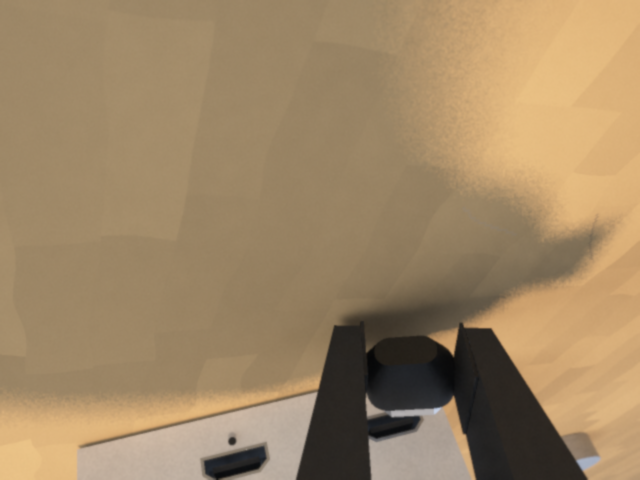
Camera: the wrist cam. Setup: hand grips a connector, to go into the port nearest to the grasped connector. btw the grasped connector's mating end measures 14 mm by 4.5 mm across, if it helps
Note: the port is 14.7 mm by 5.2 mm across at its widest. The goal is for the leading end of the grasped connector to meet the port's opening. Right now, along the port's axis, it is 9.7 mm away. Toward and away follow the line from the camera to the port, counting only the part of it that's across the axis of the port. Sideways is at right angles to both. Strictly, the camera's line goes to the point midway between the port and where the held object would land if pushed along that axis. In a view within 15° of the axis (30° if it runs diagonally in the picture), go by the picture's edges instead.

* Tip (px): (412, 407)
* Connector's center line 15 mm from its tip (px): (408, 377)
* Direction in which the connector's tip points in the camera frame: [0.17, 0.64, 0.75]
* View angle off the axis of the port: 21°
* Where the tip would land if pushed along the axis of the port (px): (406, 421)
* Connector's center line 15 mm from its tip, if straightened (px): (422, 380)

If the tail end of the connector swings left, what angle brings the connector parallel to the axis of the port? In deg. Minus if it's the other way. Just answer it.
-11

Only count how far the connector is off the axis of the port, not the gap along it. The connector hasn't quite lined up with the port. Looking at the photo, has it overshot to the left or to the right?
It has overshot to the right.

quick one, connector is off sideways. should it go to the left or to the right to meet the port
to the left

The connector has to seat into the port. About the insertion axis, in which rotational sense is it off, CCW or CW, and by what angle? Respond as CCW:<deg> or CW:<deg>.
CW:15

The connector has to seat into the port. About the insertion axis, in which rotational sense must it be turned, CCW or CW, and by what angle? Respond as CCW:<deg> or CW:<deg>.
CCW:15

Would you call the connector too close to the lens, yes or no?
No

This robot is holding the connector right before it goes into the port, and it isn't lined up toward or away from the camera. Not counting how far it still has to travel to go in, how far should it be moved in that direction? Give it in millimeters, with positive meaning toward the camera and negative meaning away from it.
+2.0 mm
